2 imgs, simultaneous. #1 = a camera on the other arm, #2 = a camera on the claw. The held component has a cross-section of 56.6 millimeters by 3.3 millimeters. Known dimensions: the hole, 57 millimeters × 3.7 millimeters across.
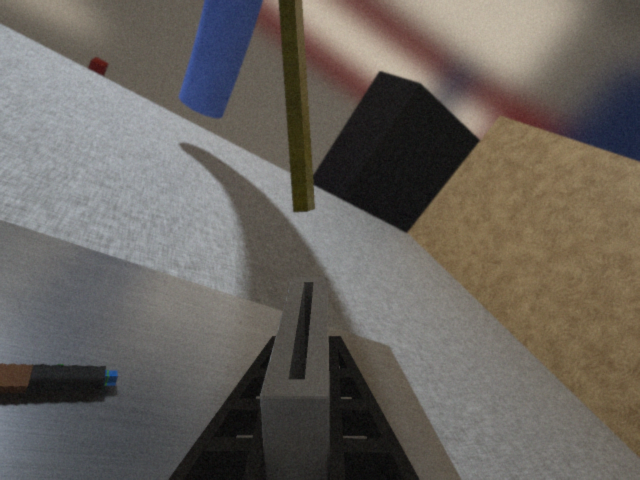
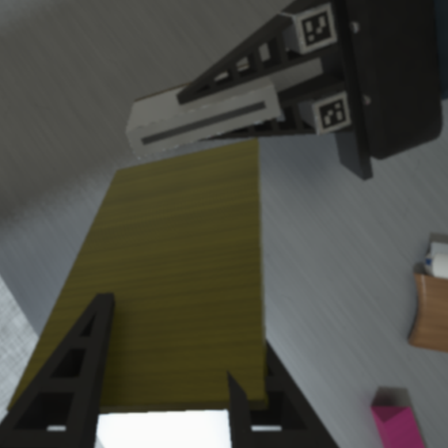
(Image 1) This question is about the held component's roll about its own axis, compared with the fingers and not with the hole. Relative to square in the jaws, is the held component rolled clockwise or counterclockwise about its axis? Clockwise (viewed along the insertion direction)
Counterclockwise

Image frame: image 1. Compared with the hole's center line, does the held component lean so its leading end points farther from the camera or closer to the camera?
Closer

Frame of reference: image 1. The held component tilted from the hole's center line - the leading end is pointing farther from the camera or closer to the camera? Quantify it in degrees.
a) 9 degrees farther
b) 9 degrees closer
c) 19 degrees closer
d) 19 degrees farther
b

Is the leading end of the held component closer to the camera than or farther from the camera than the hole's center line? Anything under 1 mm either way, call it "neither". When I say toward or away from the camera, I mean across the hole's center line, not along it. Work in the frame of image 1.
Farther

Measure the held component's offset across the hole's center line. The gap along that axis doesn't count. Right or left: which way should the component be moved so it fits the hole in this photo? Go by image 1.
left

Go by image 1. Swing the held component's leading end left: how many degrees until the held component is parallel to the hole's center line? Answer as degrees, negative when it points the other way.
3

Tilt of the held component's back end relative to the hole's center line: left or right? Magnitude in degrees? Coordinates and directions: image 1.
3 degrees left
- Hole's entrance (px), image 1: (304, 317)
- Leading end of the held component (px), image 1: (307, 210)
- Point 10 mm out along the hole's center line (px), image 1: (303, 287)
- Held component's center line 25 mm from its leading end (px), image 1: (301, 125)
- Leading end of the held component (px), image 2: (184, 157)
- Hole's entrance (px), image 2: (202, 123)
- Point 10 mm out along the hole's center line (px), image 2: (203, 132)
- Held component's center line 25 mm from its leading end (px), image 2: (175, 196)
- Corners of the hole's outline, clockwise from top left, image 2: (140, 138), (264, 100), (266, 108), (143, 145)
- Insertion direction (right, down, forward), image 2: [0.03, -0.44, 0.90]
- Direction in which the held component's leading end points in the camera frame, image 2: [0.16, -0.53, 0.83]
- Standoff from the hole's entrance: 32 mm
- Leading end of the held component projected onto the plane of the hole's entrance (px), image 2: (184, 127)
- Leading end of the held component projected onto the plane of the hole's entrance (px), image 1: (308, 305)
